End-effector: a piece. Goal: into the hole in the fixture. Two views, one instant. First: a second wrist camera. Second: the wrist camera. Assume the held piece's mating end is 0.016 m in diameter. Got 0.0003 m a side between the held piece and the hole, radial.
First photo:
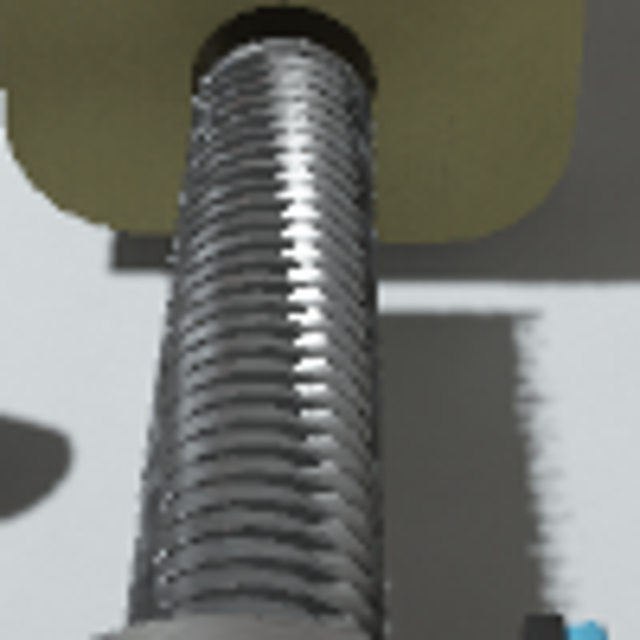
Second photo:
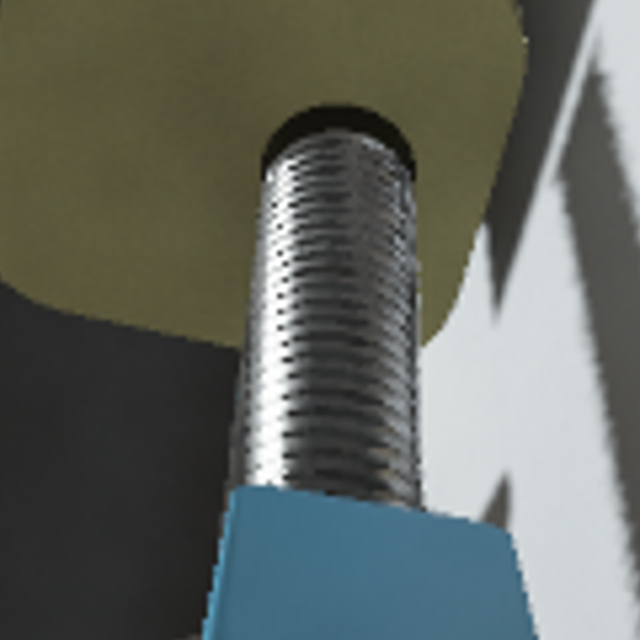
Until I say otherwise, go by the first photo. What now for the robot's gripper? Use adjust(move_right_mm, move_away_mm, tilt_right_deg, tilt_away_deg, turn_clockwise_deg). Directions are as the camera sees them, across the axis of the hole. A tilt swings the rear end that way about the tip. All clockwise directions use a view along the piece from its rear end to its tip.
adjust(0.0, -0.2, 0, 0, 0)
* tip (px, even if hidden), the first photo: (282, 113)
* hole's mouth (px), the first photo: (283, 86)
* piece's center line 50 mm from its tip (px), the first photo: (262, 491)
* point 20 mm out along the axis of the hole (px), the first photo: (278, 208)
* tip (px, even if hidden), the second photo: (338, 193)
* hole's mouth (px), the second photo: (338, 171)
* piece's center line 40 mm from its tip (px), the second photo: (327, 433)
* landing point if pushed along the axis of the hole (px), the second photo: (339, 171)
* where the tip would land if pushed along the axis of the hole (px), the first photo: (283, 87)

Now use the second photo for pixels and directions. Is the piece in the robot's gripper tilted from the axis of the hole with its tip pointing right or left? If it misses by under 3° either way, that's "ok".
ok

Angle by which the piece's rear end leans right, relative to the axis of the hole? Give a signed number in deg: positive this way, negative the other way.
0
